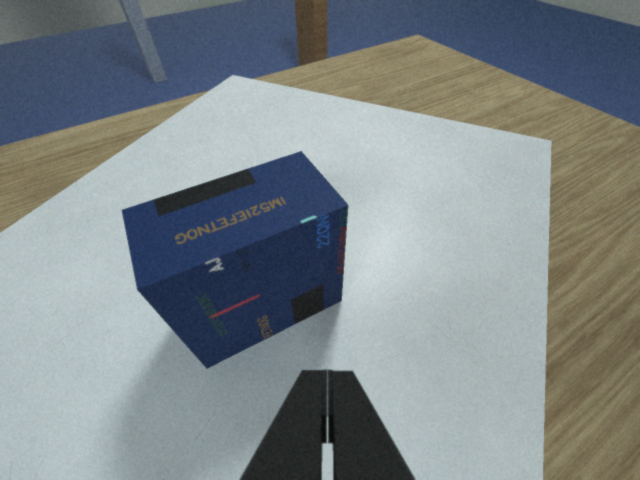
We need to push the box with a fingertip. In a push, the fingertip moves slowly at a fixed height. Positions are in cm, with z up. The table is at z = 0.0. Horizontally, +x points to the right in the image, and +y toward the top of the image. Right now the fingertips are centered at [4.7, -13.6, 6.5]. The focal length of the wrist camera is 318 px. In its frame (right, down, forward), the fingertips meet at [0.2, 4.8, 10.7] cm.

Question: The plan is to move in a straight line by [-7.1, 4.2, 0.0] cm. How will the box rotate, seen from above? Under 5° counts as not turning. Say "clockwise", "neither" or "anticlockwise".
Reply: clockwise
